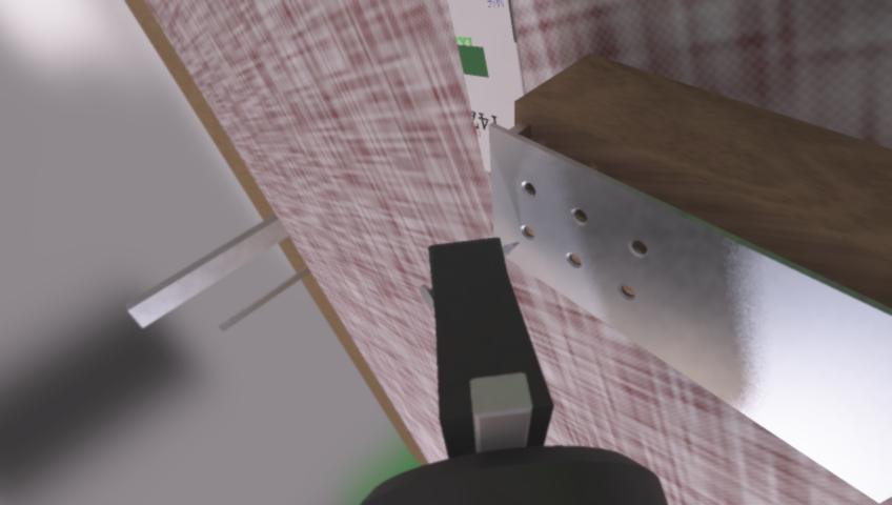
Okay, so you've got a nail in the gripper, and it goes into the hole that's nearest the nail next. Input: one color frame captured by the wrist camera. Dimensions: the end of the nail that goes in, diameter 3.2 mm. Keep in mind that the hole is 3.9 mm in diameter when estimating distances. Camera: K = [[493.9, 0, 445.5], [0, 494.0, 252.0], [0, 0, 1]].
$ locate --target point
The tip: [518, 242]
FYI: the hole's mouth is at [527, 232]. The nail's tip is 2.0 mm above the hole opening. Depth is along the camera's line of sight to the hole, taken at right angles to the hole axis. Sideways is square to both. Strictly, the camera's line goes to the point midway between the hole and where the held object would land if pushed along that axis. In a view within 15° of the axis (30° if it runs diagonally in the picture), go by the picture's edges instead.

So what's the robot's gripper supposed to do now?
Swing the nail's tail end 7° down in the image, pivoting on its tip. Move the nail 0.1 cm up in the image and 0.4 cm toward the camera. Then guide it straight in.

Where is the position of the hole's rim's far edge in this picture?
[524, 235]

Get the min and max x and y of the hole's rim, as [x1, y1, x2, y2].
[522, 227, 532, 238]

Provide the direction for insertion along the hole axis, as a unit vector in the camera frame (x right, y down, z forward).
[0.72, -0.55, 0.41]

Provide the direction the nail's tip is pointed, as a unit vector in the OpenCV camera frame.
[0.81, -0.46, 0.37]

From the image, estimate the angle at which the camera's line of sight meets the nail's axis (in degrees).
60°

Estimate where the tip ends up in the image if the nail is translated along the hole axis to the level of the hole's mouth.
[523, 238]
